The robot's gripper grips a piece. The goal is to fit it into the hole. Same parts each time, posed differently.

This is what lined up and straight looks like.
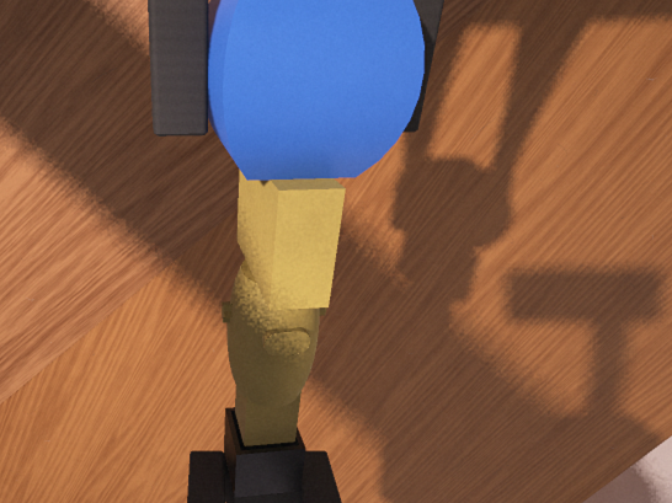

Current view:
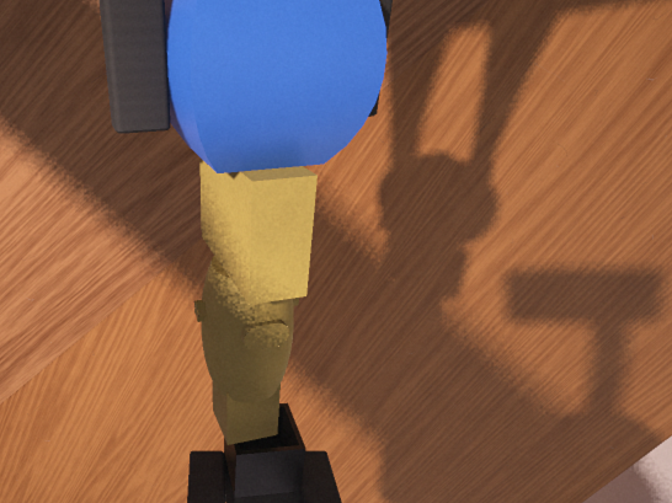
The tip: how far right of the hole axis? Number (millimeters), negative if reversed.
-5.5
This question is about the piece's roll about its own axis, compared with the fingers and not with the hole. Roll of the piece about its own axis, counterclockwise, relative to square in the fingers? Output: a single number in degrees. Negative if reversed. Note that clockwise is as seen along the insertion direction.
0
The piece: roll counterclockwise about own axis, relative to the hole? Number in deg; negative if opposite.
+8
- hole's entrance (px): (263, 427)

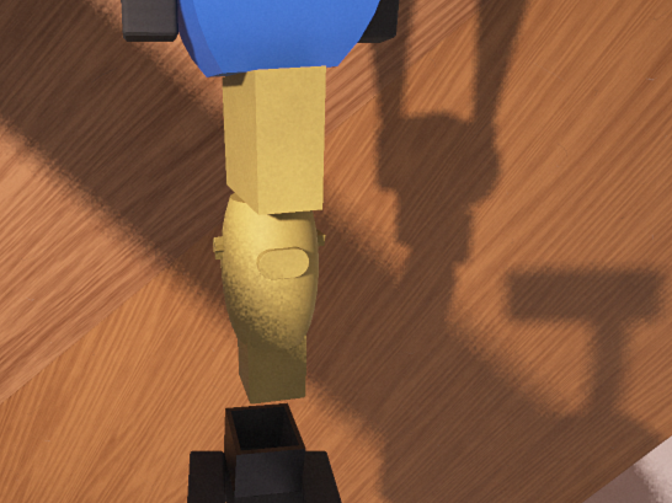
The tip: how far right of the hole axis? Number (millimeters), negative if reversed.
+1.0
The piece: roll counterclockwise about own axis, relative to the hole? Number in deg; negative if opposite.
0
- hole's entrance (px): (263, 427)

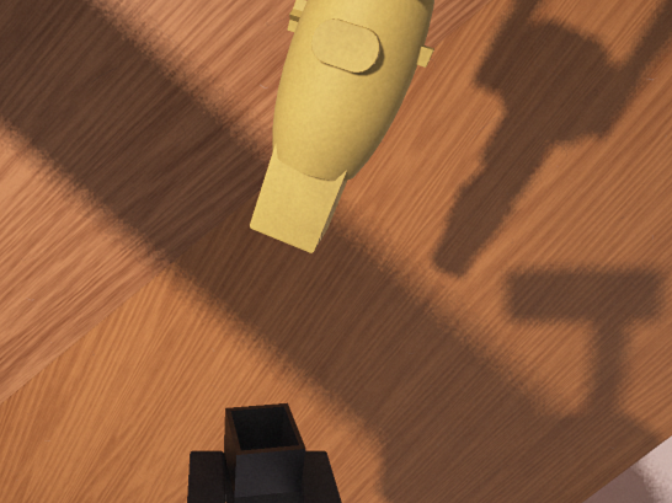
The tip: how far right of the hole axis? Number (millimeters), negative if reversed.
+1.9
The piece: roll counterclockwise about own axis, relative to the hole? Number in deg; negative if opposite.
-30
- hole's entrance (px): (263, 427)

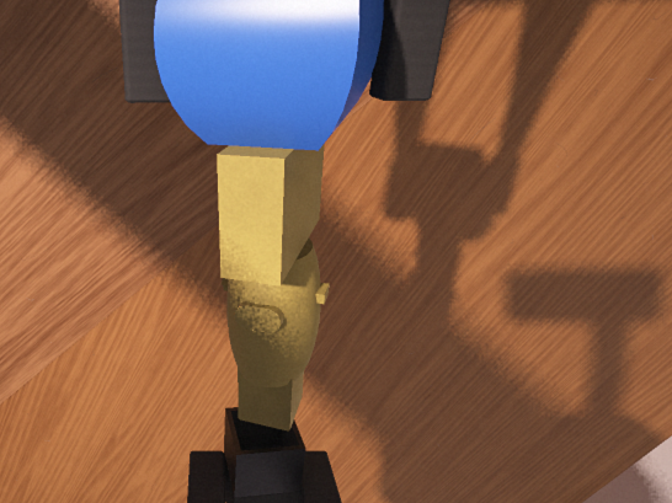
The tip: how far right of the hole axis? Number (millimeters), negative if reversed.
+1.5
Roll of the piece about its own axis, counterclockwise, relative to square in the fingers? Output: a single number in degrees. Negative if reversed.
-29
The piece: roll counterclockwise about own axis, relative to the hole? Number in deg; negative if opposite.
-29
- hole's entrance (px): (263, 427)

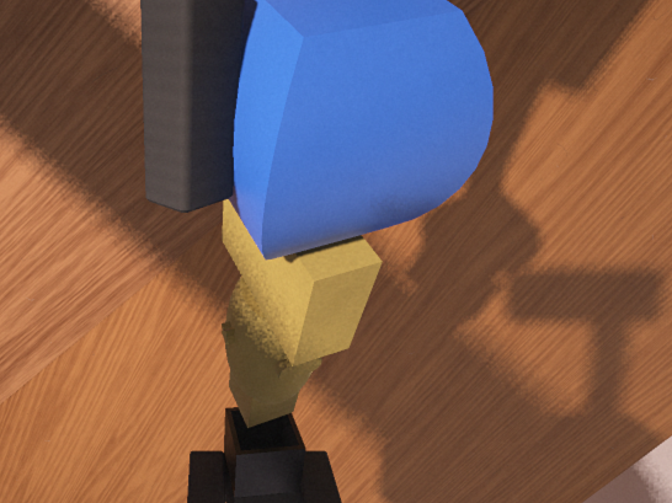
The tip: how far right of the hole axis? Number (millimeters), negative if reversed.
-1.6
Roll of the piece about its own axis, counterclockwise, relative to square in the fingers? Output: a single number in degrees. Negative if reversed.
-25
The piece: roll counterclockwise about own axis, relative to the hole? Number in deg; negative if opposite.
+13
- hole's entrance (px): (263, 427)

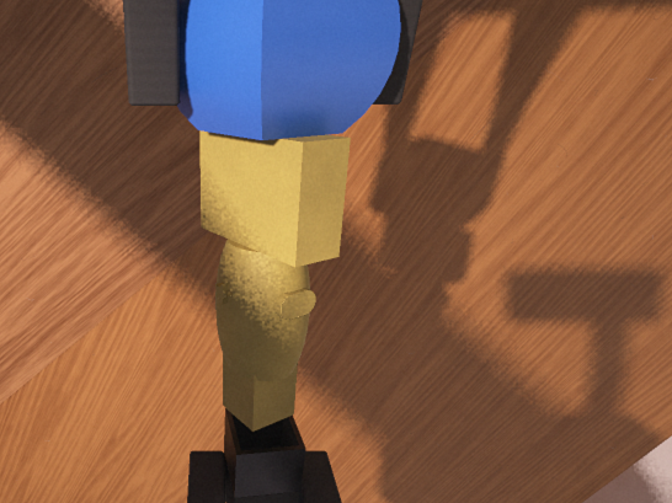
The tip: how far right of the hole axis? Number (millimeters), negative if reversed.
-2.0
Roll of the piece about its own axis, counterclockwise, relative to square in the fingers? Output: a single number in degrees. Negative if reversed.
+25
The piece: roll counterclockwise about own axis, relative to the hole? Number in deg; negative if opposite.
+25
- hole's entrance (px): (263, 427)

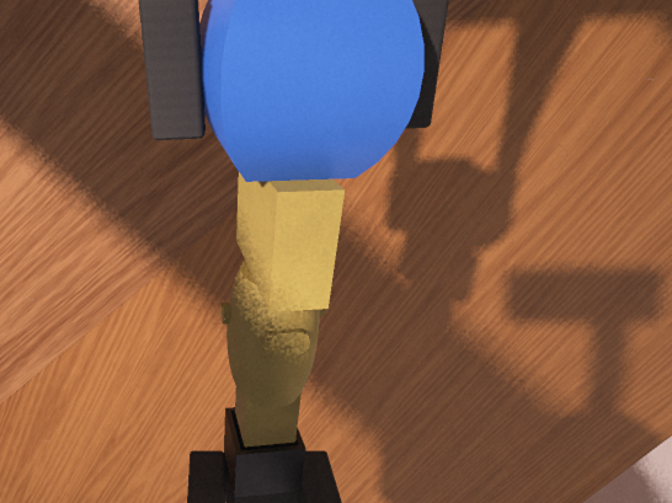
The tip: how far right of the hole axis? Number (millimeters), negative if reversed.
+0.1
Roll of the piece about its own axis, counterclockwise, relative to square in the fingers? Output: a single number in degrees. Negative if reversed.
+9
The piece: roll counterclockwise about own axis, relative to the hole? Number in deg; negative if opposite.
0
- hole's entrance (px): (263, 427)
